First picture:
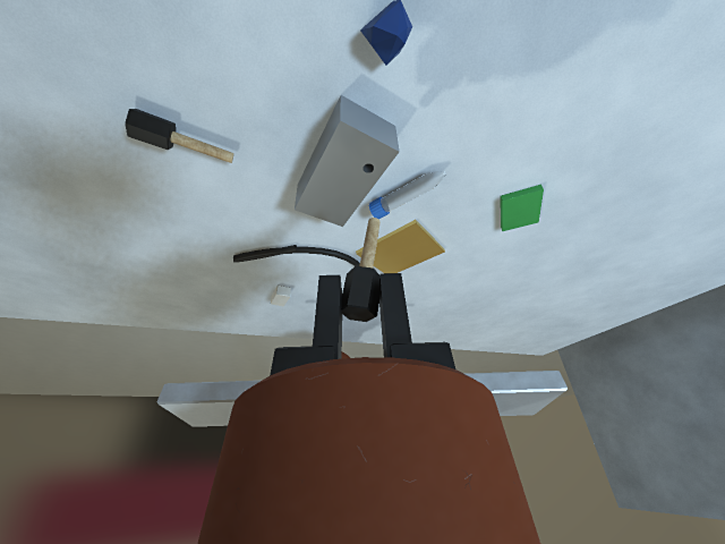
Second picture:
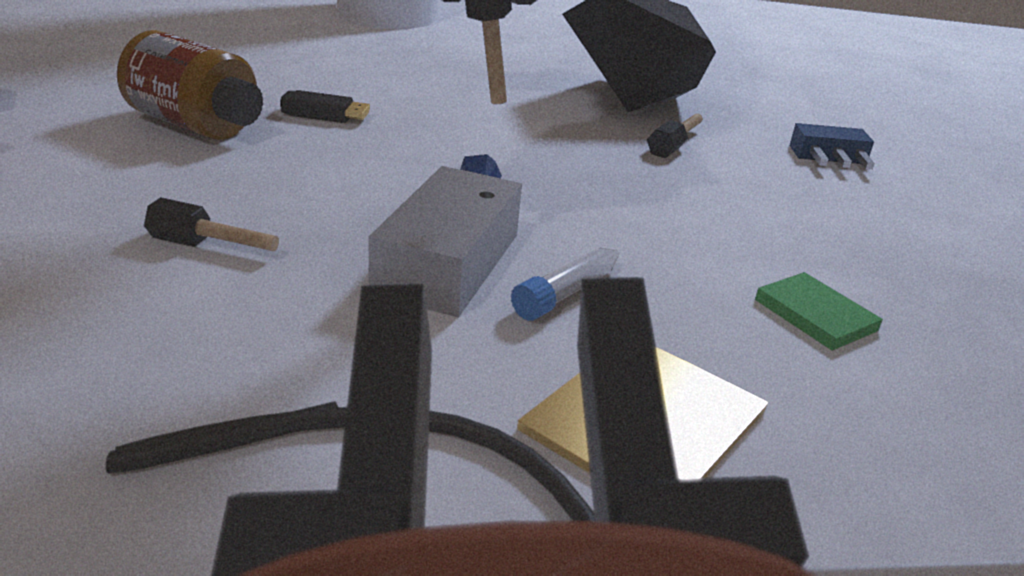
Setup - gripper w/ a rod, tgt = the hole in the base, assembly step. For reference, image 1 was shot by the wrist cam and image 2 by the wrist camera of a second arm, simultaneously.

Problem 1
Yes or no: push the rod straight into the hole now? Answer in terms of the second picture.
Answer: No. Swing the rod's rear end 10° right and 3° away from the camera, pivoting on its leading end. Shift the rod 2 mm left and 1 mm away from the camera. Then guide it straight in.
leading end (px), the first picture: (374, 221)
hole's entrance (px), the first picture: (368, 168)
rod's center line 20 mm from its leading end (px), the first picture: (368, 254)
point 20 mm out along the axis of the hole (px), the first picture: (370, 193)
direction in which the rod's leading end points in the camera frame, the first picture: [0.15, -0.84, 0.52]
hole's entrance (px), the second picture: (486, 195)
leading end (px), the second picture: (498, 101)
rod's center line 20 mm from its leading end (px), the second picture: (493, 46)
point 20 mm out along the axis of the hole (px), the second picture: (490, 146)
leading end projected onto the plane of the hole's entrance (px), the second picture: (491, 196)
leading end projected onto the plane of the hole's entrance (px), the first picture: (370, 170)

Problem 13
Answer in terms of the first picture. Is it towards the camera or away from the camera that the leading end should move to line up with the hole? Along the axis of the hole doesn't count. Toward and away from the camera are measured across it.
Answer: towards
